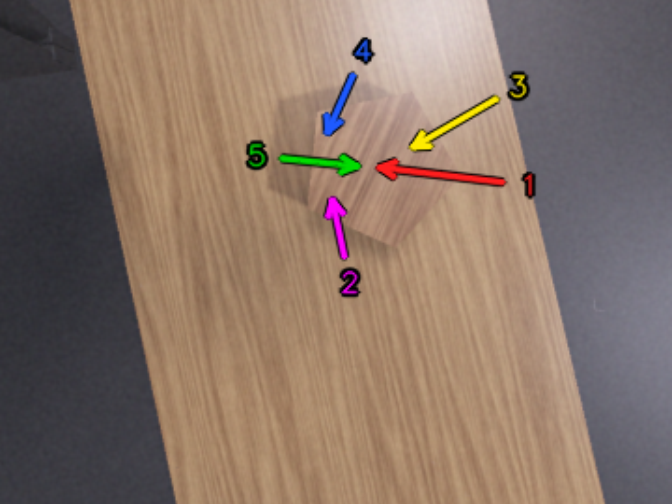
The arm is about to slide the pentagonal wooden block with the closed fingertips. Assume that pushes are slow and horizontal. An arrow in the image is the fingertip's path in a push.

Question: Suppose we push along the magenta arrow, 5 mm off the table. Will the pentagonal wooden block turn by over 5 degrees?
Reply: Yes.
